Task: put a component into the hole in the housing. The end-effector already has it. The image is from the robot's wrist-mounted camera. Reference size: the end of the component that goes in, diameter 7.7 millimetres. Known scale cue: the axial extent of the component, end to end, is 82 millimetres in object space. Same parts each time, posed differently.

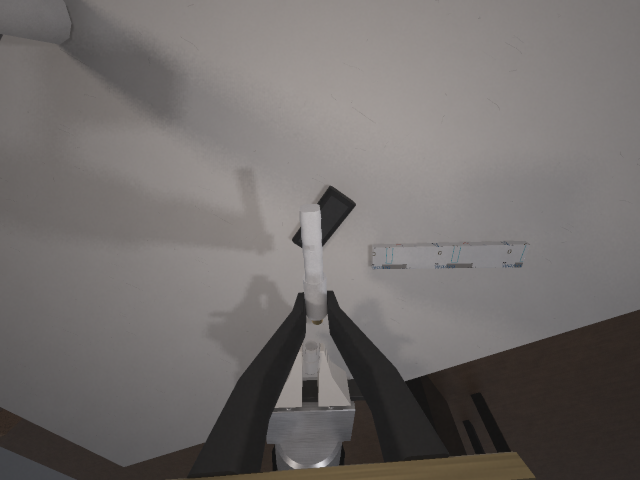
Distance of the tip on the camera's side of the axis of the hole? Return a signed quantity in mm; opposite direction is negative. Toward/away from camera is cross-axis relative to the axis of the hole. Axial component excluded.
1.3

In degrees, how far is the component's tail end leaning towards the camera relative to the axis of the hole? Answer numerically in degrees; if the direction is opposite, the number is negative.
4
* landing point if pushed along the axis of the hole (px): [316, 347]

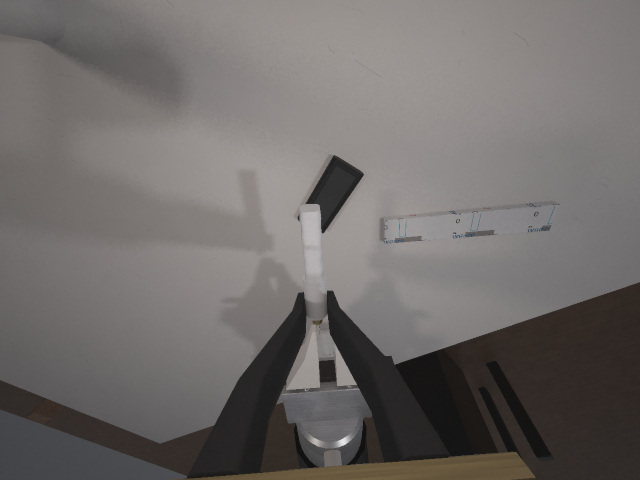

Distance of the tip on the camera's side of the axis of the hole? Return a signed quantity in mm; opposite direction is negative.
-0.4

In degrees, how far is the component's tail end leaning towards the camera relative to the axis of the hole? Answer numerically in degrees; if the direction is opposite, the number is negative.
0
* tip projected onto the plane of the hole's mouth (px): [317, 326]

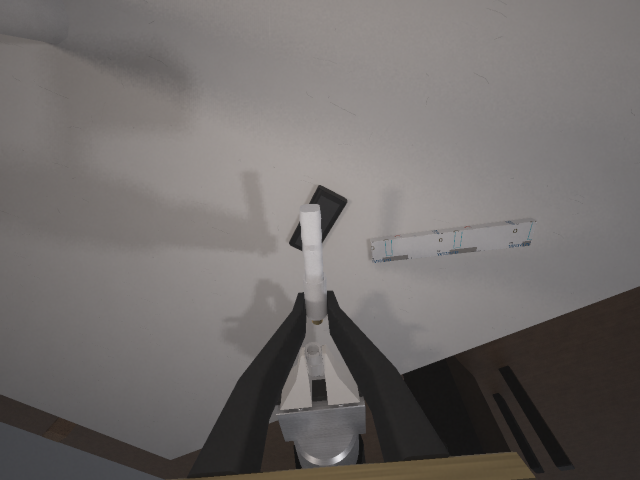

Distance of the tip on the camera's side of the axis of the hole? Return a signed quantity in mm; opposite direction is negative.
1.4

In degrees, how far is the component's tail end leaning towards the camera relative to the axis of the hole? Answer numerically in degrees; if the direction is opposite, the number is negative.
2
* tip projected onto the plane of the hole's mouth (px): [321, 349]

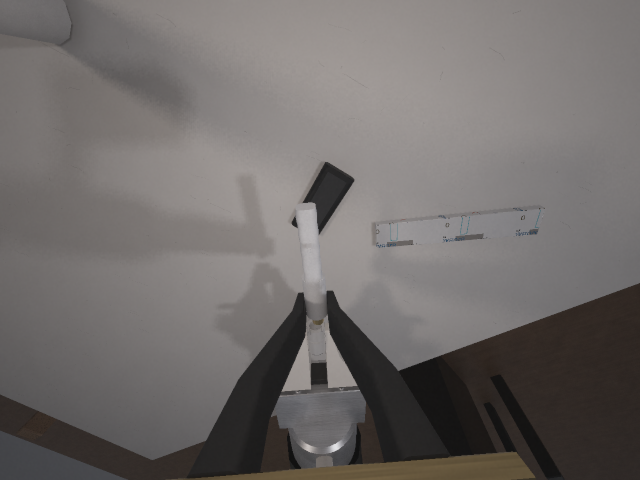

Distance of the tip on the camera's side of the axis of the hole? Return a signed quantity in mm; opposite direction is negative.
2.7

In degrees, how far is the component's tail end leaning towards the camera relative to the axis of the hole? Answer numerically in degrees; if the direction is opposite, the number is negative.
1
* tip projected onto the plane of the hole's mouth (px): [318, 328]

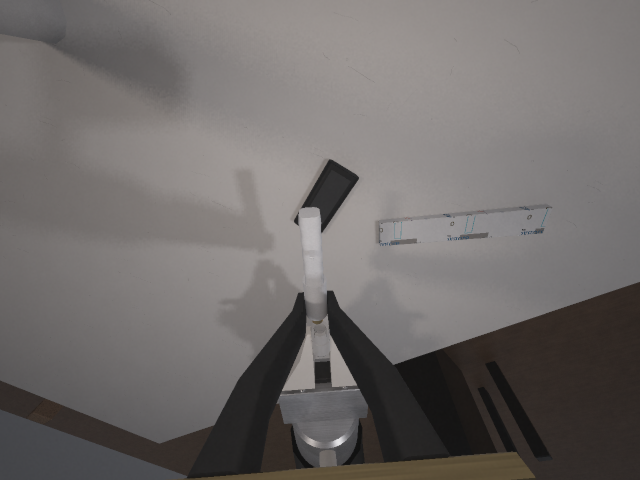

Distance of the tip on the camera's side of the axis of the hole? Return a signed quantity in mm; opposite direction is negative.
0.0

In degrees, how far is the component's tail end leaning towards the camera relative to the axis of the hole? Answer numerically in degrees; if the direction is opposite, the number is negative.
4
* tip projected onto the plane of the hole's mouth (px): [318, 328]

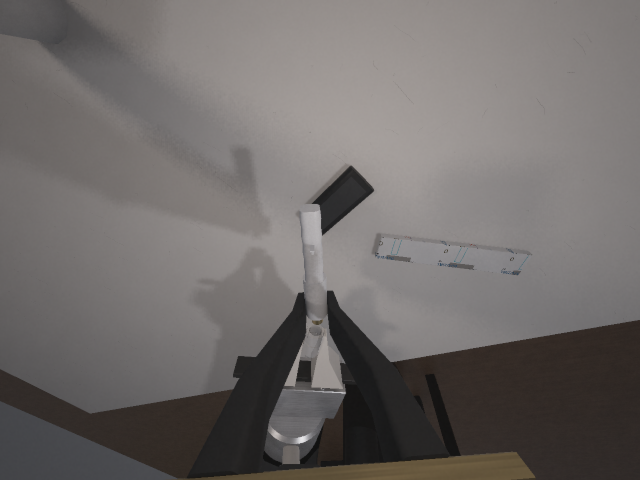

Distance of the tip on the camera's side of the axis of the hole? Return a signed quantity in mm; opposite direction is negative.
1.5
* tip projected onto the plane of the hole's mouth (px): [314, 332]

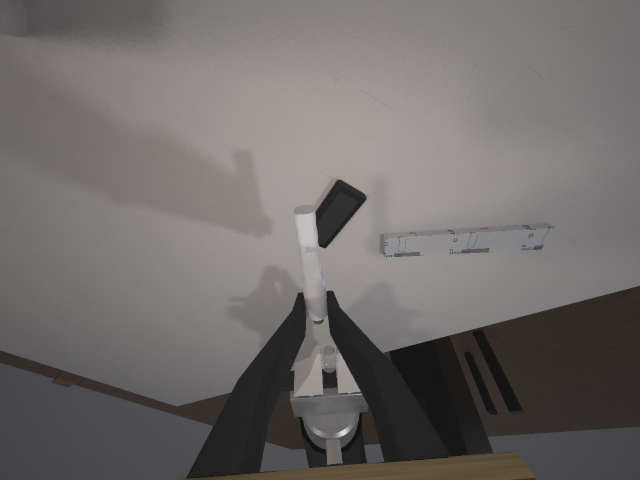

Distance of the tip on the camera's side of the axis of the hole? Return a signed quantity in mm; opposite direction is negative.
-1.4

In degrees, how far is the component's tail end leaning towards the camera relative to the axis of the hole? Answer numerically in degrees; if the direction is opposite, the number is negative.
-6
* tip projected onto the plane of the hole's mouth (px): [320, 348]

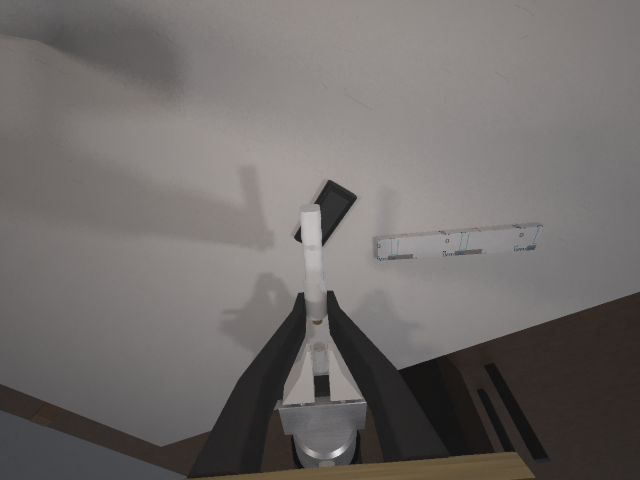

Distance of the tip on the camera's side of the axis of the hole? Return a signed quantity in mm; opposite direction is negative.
0.0

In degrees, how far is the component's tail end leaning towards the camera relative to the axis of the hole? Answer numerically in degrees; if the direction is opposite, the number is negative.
0
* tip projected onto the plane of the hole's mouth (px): [319, 346]
